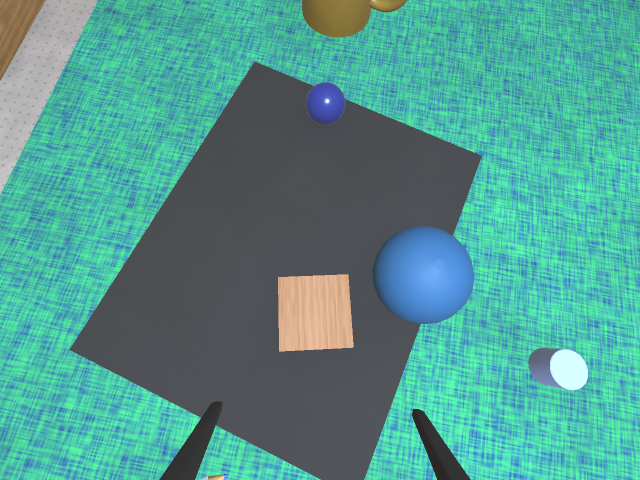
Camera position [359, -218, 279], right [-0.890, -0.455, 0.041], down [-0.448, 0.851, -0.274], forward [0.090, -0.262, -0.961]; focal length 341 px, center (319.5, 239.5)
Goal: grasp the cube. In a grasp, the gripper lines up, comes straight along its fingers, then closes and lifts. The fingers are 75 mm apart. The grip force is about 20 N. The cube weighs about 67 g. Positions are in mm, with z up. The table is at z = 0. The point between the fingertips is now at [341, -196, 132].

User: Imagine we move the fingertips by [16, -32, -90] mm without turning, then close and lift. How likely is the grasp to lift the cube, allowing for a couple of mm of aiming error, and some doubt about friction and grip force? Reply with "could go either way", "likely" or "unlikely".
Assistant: likely

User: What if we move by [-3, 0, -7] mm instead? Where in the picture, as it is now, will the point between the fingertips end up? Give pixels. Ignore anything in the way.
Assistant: [323, 409]

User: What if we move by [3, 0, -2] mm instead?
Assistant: [311, 404]
